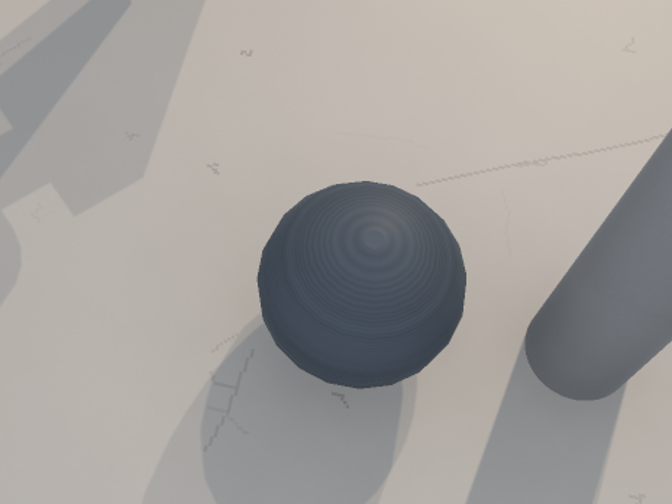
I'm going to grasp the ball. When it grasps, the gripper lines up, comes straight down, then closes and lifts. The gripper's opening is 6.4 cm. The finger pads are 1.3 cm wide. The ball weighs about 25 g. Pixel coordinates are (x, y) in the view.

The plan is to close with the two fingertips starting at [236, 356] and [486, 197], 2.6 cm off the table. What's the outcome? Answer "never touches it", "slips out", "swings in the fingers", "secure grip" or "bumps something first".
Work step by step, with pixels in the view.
Way in: clear.
The fingers overlap it by 1.7 cm from their tips.
Width at the pads: 4.1 cm
Once gripped, the pads press on it about 10° from head-on.
Weight: about 25 g
Center of mass: [360, 284], 0.0 cm horizontally from the middle of where it's gripped
The pads can hold that.
Answer: secure grip
